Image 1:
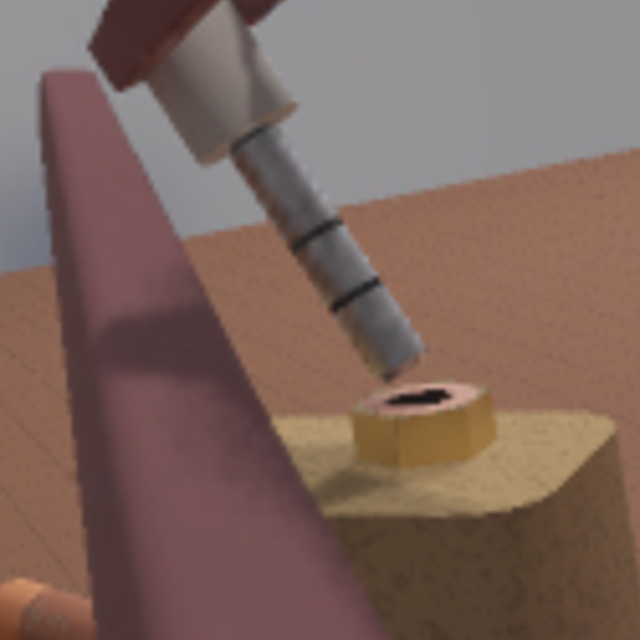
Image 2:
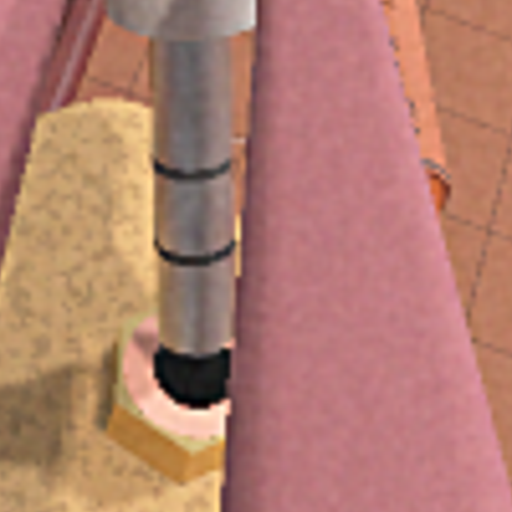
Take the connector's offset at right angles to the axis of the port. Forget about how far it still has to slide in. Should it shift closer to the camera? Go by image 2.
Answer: Yes
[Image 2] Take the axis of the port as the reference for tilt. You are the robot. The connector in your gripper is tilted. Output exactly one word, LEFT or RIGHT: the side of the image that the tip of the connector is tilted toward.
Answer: RIGHT
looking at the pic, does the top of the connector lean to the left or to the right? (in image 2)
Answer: left
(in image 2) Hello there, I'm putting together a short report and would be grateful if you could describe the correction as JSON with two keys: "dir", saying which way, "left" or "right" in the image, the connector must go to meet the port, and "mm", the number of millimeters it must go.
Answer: {"dir": "right", "mm": 0.7}
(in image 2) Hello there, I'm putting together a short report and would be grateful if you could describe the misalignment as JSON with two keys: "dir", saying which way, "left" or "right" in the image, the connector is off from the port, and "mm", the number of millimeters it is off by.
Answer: {"dir": "left", "mm": 0.7}
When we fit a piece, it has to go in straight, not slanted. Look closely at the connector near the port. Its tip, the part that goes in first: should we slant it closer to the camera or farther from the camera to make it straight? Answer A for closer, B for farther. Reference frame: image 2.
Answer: B
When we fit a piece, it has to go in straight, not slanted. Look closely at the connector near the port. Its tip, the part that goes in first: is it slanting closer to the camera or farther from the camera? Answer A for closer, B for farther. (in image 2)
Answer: A
